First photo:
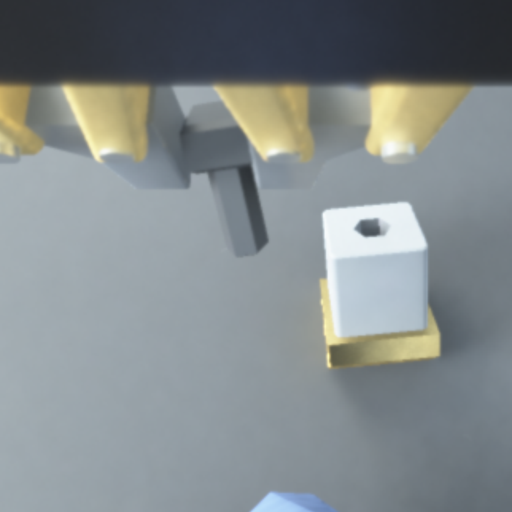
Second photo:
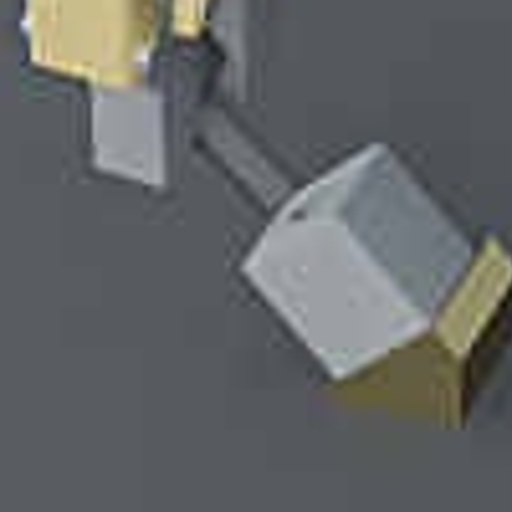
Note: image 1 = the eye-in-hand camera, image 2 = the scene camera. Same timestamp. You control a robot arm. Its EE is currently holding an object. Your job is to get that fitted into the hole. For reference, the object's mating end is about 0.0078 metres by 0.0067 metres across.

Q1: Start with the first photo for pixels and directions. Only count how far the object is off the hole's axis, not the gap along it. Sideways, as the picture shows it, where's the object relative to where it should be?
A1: Too far left

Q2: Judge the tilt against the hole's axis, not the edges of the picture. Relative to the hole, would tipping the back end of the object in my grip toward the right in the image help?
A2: Yes

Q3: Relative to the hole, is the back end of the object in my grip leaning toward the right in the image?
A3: No

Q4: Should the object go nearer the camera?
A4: No

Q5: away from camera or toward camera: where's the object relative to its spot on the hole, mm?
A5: toward camera, 17.5 mm

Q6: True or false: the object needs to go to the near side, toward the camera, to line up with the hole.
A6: False
